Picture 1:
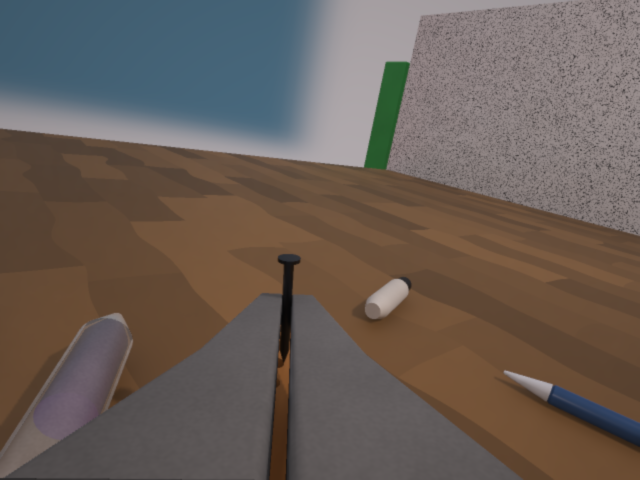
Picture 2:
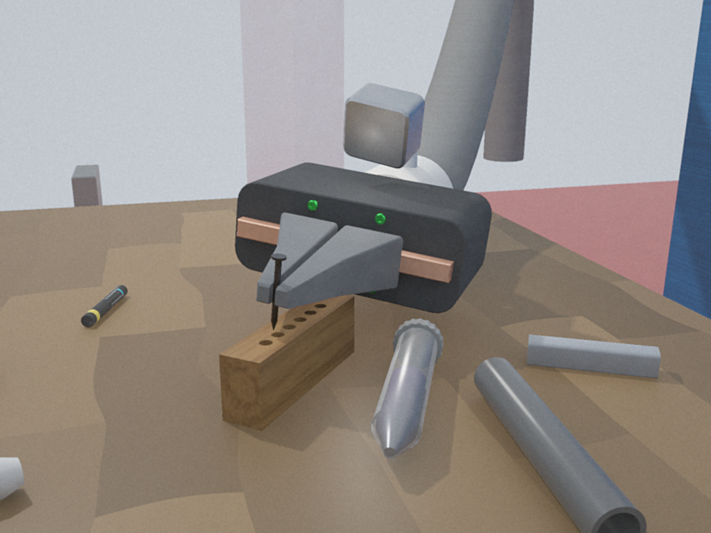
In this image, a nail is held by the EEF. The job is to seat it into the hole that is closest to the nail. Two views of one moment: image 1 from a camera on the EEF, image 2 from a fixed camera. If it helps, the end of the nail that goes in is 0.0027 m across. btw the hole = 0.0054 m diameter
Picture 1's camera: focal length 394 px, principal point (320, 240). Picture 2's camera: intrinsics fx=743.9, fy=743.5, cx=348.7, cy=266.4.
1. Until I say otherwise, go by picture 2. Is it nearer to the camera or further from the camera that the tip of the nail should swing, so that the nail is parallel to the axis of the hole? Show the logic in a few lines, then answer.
If it were straight, the nail would be seen about 68° from end-on
It's seen about 65° from end-on
Its back end leans 68 - 65 = 3° nearer to the camera, so its tip points further from the camera
Answer: Nearer
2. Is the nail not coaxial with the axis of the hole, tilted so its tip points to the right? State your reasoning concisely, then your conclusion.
Tip at (273, 330)
30 mm back along its center line: (278, 258)
If it were straight, that would be at (271, 257)
The difference has a component of 7.6 px to the right
At about 2.62 px/mm, that's 7.6 / 2.62 = 2.9 mm
Its back end leans asin(2.9 / 30) = 6° that way, so its tip points to the left
Answer: No
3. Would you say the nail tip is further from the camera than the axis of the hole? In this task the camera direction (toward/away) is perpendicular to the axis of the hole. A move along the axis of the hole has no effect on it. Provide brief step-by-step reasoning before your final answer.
Picture 2: tip at (273, 330), hole at (277, 334)
Picture 1: tip at (283, 362), hole at (274, 362)
Let g be the gap along the axis, d the offset away from picture 2's camera, and s the offset to the right in picture 2
s ≈ -1.7 mm
In picture 2 it looks 1.9 mm out along the axis: 0.92 g + 0.38 d = 1.9
In picture 1 it looks 0.4 mm out along the axis: 0.83 g - 0.49 d - 0.27 s = 0.4
Solving: g = 1.2 mm, d = 2.1 mm
Answer: Yes
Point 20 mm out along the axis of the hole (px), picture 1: (285, 298)
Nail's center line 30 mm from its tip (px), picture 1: (289, 261)
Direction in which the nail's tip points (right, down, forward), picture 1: [-0.07, 0.96, 0.29]
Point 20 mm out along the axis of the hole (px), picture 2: (276, 286)
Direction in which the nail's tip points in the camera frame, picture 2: [-0.10, 0.94, 0.33]
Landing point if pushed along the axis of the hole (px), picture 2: (273, 332)
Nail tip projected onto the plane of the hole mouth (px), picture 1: (283, 365)
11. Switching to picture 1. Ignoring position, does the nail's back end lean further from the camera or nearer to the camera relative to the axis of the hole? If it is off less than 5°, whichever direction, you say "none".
none
